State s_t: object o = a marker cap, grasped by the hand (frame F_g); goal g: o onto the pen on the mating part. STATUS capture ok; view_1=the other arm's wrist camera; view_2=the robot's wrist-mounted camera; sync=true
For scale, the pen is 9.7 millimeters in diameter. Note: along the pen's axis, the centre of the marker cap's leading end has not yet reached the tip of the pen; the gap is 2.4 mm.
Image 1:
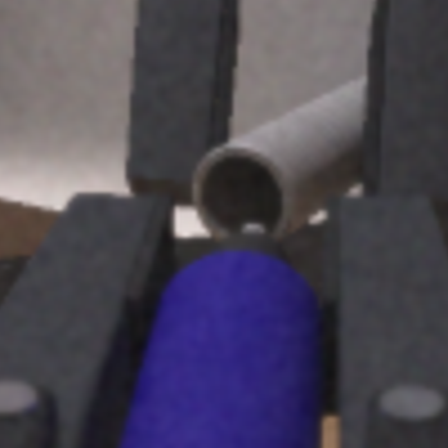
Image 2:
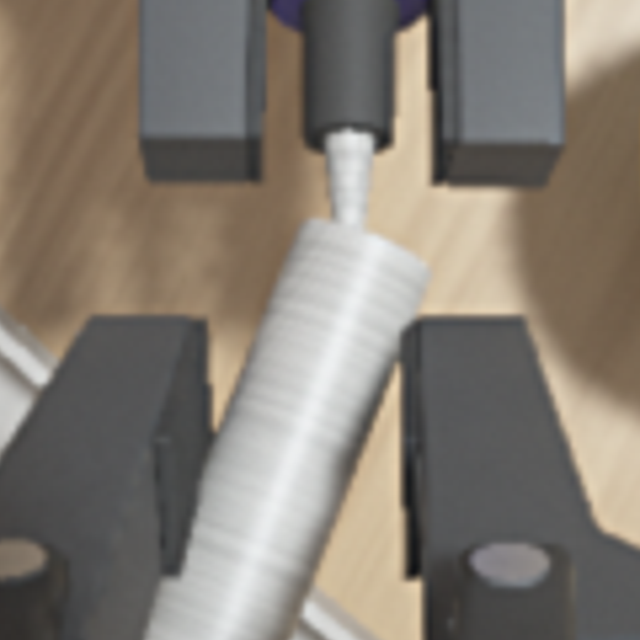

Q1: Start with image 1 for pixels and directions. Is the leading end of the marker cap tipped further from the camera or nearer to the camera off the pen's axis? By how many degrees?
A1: 1° nearer
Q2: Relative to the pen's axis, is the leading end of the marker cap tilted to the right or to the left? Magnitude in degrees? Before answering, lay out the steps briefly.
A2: Leading end at [241, 199]
30 mm back along its center line: [335, 142]
If it were straight, that would be at [255, 120]
The difference has a component of 82.5 px to the right
At about 7.48 px/mm, that's 82.5 / 7.48 = 11.0 mm
Its rear end leans asin(11.0 / 30) = 22° that way, so its leading end points to the left
Final answer: 22° left
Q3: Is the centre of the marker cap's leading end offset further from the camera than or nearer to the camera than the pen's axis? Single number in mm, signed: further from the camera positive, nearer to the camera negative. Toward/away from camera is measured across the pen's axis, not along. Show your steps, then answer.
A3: Image 1: leading end at [241, 199], pen at [253, 234]
Image 2: leading end at [366, 248], pen at [348, 235]
Let g be the gap along the axis, d the offset away from image 1's camera, and s the offset to the right in image 1
s ≈ -2.0 mm
In image 1 it looks 3.8 mm out along the axis: 0.38 g - 0.92 d - 0.02 s = 3.8
In image 2 it looks 1.2 mm out along the axis: 0.95 g + 0.32 d + 0.04 s = 1.2
Solving: g = 2.4 mm, d = -3.1 mm
Final answer: -3.1
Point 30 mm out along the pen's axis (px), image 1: [265, 149]
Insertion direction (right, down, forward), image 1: [0.00, 0.31, -0.95]
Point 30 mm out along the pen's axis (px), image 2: [350, 561]
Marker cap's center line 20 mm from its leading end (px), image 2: [284, 456]
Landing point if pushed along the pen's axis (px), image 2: [366, 223]
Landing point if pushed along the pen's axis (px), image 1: [240, 206]
